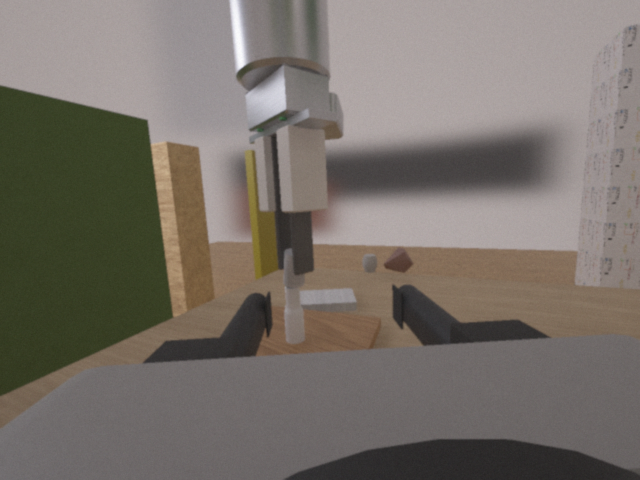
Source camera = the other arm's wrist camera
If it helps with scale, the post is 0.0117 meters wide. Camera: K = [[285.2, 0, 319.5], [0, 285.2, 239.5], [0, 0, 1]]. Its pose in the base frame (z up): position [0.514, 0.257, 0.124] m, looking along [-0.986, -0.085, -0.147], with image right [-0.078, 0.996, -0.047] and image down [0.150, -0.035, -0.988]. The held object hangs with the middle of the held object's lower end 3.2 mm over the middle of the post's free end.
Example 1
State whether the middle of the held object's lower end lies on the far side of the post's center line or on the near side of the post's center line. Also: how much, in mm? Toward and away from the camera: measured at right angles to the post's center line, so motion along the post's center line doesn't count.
Hard to tell from this view: somewhere between 5.0 mm to the near side and 6.0 mm to the far side. A closer look or another angle would help.
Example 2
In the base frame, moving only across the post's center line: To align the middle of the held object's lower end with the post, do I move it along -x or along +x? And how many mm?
Can't tell exactly from this view: probably between 5.0 mm -x and 5.0 mm +x. I'd look again from closer, or from another side.
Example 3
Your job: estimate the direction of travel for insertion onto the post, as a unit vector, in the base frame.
[0.00, 0.00, -1.00]
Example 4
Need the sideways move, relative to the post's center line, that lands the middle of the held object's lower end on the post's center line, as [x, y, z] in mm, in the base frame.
[-1.7, -2.0, 0.0]
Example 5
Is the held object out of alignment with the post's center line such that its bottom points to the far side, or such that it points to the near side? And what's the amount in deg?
Far side, 11°
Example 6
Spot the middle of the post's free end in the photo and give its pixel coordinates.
(292, 286)
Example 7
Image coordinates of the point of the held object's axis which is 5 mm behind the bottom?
(294, 277)
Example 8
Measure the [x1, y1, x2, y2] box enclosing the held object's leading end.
[283, 278, 304, 288]
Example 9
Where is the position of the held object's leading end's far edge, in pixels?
(293, 278)
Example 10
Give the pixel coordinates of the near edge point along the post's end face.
(292, 288)
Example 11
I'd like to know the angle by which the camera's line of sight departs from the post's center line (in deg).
73°
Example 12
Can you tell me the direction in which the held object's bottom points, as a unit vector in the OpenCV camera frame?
[-0.07, 0.95, 0.32]
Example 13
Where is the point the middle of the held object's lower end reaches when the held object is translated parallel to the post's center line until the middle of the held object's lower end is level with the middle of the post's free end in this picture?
(294, 287)
